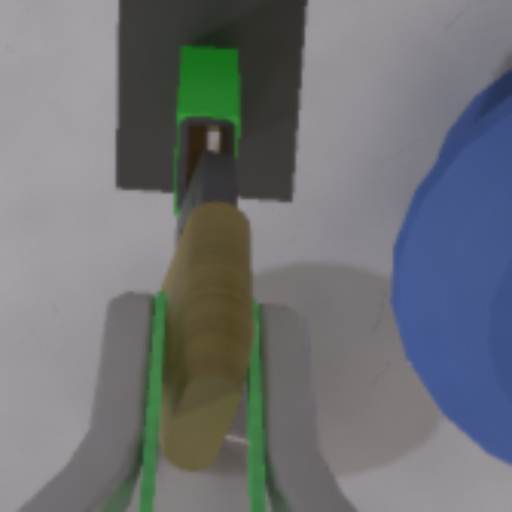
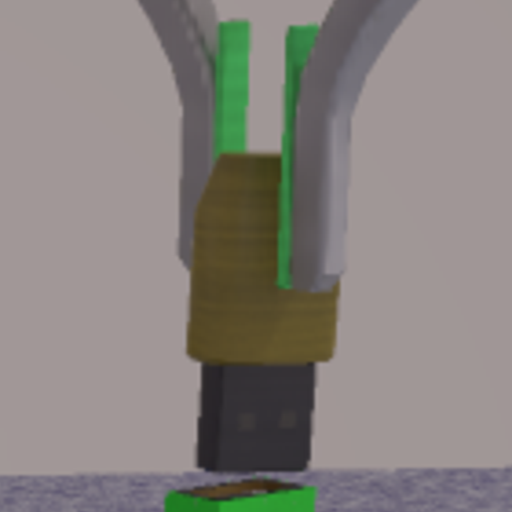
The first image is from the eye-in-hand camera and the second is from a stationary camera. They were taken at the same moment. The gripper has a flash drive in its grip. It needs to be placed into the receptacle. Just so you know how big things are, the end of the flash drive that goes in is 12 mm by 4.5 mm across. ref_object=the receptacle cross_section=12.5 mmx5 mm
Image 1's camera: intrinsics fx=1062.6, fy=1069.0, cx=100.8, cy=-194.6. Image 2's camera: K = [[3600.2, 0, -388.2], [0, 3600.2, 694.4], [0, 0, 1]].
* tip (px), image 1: (206, 189)
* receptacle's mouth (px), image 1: (205, 167)
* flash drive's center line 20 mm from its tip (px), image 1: (203, 312)
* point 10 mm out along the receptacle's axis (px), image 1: (204, 219)
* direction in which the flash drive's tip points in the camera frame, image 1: [0.11, -0.33, 0.94]
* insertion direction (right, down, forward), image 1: [0.11, -0.30, 0.95]
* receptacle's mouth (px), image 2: (241, 489)
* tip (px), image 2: (252, 469)
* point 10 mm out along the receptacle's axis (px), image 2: (245, 398)
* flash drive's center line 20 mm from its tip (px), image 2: (265, 285)
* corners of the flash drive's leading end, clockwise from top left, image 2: (193, 468), (287, 464), (310, 470), (216, 474)
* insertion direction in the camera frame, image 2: [-0.01, 0.97, 0.24]
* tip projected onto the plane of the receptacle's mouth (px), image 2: (251, 487)
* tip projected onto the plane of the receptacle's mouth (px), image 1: (206, 179)

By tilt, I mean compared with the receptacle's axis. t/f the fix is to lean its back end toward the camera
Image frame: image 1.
true

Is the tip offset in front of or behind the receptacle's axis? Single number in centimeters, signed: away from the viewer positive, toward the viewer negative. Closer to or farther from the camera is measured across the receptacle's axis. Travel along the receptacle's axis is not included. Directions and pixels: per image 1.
+0.18

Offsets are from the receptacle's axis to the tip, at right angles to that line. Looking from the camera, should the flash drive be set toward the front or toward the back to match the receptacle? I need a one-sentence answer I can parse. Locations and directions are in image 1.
It should be set toward the front.

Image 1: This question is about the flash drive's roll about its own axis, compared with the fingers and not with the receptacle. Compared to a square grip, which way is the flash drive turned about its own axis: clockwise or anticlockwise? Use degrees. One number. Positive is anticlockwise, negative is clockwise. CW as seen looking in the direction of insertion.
-15.1

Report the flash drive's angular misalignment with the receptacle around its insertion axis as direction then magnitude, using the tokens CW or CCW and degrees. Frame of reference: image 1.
CW 15.1

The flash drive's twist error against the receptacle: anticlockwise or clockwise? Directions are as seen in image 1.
The twist error is clockwise.

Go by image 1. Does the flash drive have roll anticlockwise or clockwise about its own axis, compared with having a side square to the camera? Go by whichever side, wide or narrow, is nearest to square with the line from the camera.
clockwise

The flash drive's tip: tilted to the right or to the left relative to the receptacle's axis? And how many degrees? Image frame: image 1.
0.0 degrees

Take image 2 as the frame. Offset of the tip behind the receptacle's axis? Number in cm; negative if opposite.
+0.14

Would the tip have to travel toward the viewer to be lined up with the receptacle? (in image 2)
yes
